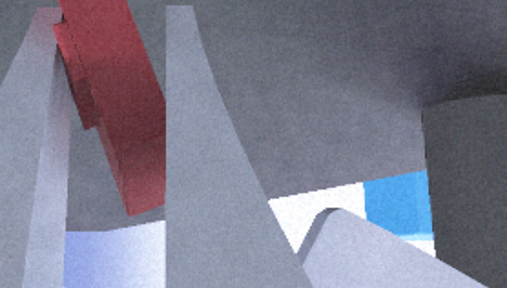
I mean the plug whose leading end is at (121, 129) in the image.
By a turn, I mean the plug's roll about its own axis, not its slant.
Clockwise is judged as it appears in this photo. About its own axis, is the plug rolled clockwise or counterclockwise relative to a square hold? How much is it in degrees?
Counterclockwise, 20°

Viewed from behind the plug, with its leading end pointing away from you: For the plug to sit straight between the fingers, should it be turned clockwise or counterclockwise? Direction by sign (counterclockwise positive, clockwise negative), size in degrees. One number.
-20
